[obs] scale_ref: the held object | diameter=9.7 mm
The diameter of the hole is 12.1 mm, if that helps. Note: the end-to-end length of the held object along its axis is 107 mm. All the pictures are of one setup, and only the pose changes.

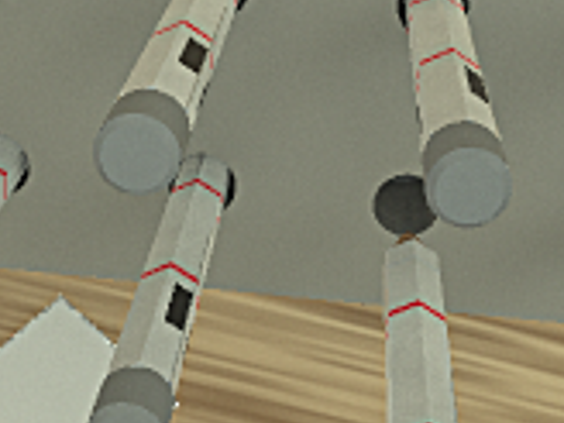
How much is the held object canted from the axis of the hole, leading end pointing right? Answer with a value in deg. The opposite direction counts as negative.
0
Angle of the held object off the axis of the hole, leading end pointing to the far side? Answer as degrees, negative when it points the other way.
0
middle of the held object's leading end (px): (407, 232)
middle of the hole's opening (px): (406, 205)
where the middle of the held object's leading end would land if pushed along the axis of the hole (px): (405, 209)

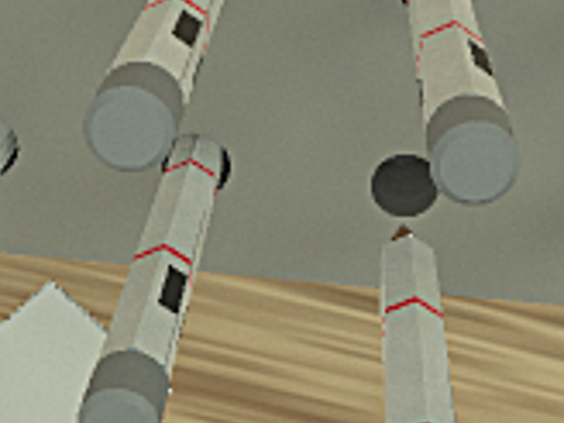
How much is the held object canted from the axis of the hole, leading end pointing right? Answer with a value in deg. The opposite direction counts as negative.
0
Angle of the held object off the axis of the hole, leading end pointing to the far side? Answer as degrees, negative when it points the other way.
0
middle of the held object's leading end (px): (403, 227)
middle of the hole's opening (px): (405, 186)
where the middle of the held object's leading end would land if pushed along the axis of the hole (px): (402, 212)

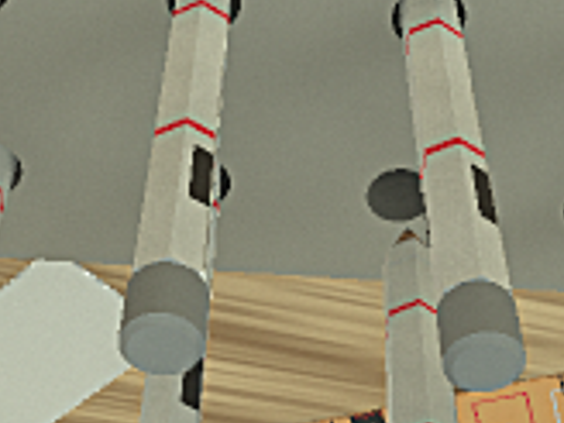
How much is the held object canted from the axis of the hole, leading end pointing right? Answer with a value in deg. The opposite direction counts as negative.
1
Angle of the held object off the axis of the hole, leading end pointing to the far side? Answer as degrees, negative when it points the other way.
14
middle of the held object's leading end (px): (407, 231)
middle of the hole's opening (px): (399, 195)
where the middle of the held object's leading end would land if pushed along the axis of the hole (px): (403, 186)

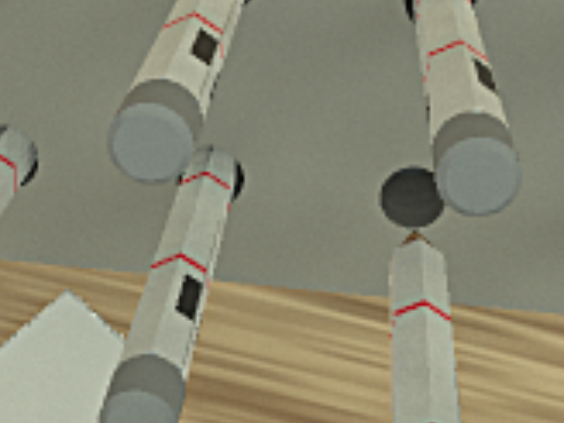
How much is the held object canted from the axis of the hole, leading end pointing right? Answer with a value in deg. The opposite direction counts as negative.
1
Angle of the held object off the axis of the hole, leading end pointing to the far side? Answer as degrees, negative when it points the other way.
0
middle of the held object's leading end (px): (414, 232)
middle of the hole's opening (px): (413, 198)
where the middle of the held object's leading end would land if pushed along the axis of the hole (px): (412, 205)

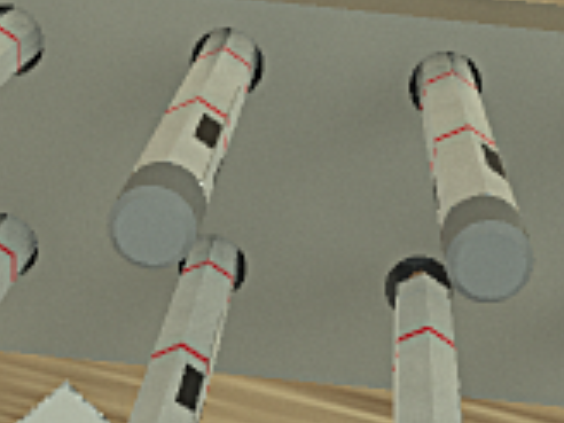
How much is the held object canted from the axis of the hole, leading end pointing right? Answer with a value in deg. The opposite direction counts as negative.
1
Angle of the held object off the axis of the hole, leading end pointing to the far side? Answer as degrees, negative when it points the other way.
1
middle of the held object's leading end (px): (420, 271)
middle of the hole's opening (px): (418, 288)
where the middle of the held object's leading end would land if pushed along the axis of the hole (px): (419, 267)
